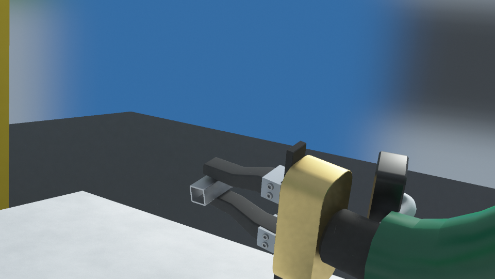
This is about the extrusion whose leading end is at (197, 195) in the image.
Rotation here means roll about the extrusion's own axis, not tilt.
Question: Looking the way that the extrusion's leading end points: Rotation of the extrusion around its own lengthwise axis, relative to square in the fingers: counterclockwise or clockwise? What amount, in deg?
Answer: clockwise, 9°
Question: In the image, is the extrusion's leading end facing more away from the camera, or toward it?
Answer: toward
